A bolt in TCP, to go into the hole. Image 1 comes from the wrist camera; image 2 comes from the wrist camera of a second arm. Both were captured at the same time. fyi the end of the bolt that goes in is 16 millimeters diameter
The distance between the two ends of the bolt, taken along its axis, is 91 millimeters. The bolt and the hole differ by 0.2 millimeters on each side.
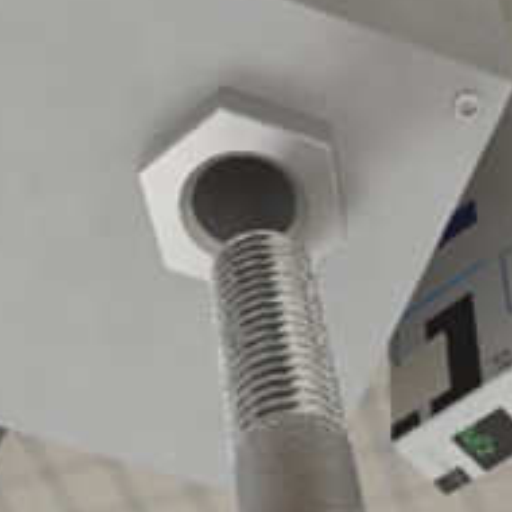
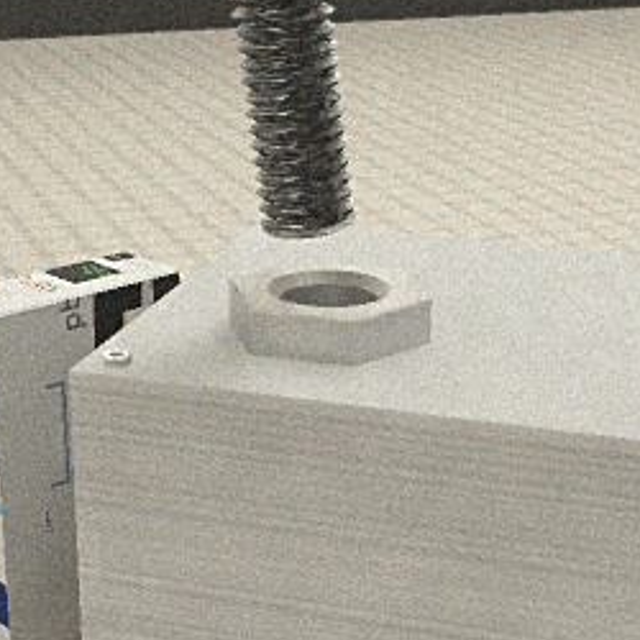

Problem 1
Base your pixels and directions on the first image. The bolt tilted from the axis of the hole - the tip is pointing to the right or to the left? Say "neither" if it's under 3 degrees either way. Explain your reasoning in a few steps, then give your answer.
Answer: Tip at (261, 272)
50 mm back along its center line: (297, 485)
If it were straight, that would be at (243, 492)
The difference has a component of 53.3 px to the right
At about 7.98 px/mm, that's 53.3 / 7.98 = 6.7 mm
Its tail end leans asin(6.7 / 50) = 8° that way, so its tip points to the left
So: Left
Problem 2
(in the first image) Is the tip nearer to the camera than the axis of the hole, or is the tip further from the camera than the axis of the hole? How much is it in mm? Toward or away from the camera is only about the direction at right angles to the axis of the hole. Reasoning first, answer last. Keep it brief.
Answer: The first image: tip at (261, 272), hole at (243, 209)
The second image: tip at (309, 225), hole at (328, 287)
Let g be the gap along the axis, d the offset away from the first image's camera, and s the offset to the right in the first image
s ≈ 3.6 mm
In the first image it looks 9.0 mm out along the axis: 0.51 g + 0.86 d - 0.01 s = 9.0
In the second image it looks 10.1 mm out along the axis: 0.96 g + 0.3 d + 0.01 s = 10.1
Solving: g = 8.8 mm, d = 5.3 mm
So: Further, 5.3 mm
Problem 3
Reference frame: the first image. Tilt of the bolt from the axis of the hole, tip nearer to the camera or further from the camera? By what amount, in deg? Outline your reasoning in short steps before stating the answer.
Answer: If it were straight, the bolt would be seen about 33° from end-on
It's seen about 32° from end-on
Its tail end leans 33 - 32 = 1° nearer to the camera, so its tip points further from the camera
So: Further, 1 degree
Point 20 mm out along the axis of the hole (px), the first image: (236, 281)
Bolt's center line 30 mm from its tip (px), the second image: (285, 38)
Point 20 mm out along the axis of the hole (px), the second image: (331, 165)
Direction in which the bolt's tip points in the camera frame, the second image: [0.13, 0.90, 0.42]
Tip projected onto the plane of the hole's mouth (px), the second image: (308, 277)
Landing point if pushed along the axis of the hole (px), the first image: (264, 241)
